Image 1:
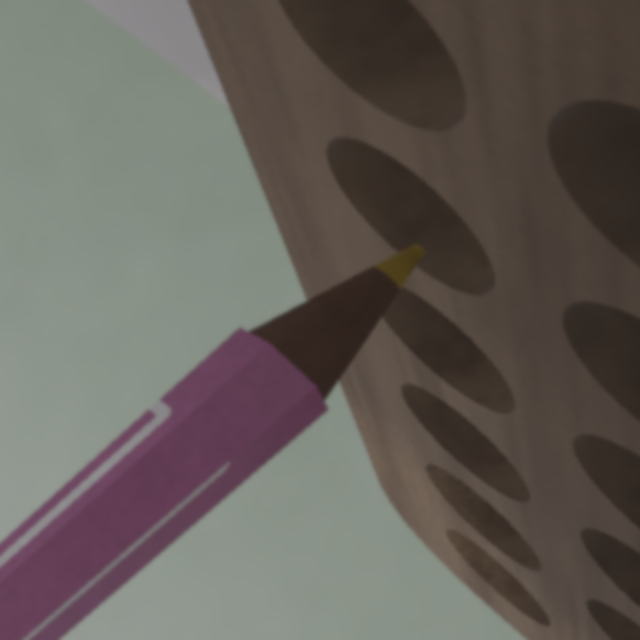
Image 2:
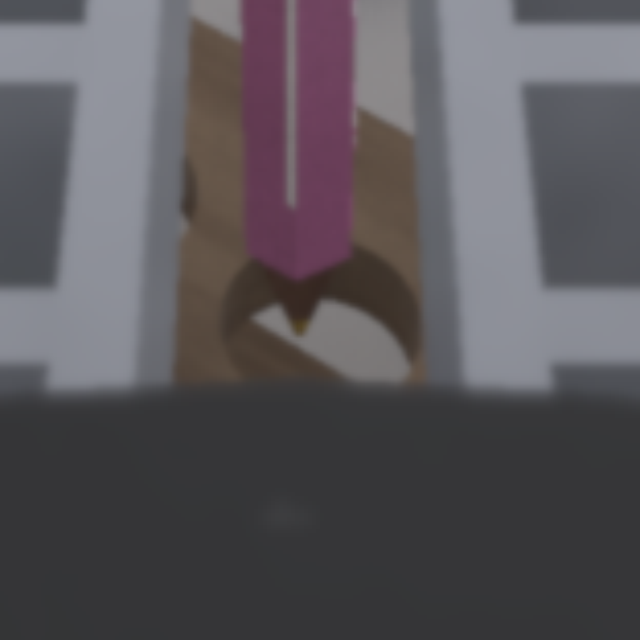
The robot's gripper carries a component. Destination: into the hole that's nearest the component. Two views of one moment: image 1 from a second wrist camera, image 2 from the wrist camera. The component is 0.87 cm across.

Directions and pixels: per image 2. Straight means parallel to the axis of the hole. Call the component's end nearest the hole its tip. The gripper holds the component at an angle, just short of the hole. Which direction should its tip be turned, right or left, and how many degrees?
Left, 3 degrees

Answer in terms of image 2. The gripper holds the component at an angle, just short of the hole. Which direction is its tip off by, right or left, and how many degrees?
Right, 3 degrees

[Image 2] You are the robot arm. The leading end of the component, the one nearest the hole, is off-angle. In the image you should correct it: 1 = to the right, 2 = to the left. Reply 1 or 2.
2

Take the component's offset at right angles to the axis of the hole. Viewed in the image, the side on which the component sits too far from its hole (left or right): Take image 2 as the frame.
Left

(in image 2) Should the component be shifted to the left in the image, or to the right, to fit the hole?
It should be shifted to the right.

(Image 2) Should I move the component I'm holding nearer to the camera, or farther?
I should move it farther.

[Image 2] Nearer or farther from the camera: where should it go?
farther

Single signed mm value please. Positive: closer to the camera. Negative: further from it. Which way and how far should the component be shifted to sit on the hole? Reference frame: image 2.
-2
